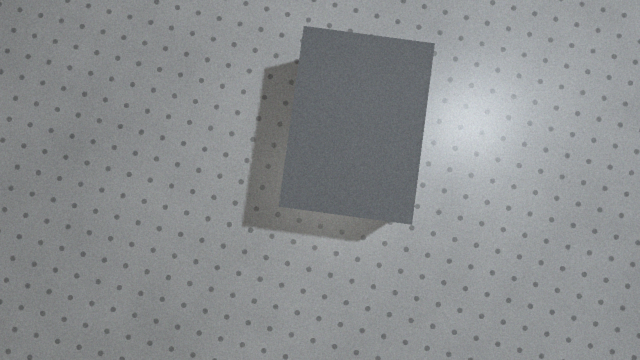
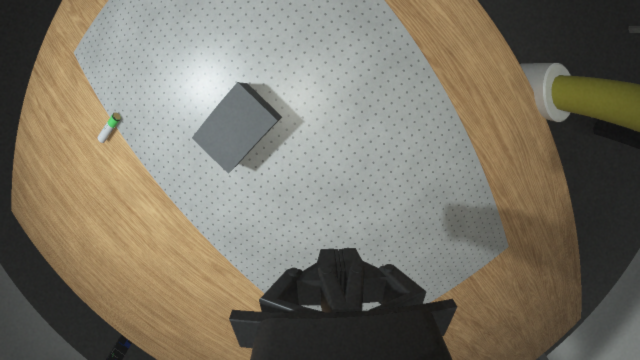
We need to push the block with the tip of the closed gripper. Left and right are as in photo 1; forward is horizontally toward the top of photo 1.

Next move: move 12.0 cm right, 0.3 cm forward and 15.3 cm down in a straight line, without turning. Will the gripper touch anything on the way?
Yes.
